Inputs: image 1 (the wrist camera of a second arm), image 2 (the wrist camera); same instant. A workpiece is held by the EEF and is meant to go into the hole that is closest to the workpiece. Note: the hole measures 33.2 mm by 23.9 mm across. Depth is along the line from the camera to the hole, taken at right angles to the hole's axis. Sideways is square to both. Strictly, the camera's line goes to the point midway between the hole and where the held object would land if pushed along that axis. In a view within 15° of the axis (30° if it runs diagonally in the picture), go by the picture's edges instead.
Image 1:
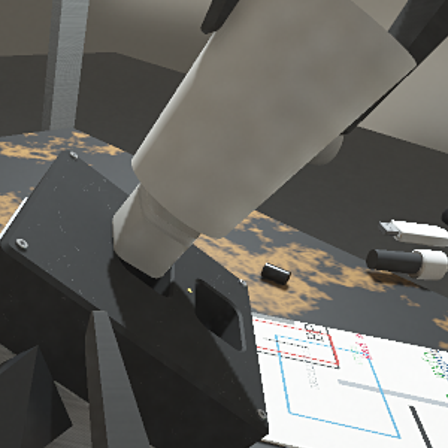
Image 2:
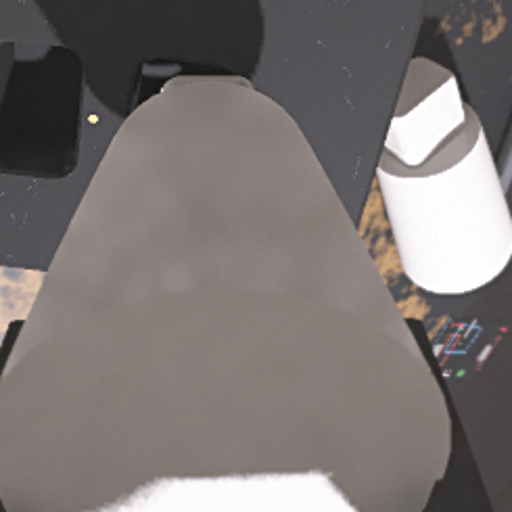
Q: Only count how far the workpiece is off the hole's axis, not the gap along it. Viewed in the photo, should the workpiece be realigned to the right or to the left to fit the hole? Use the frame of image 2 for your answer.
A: Left

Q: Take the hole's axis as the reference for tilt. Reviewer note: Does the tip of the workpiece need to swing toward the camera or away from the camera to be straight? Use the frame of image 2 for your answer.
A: The tip needs to swing 2° away from the camera.

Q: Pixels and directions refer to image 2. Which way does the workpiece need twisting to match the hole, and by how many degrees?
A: Clockwise, 9°
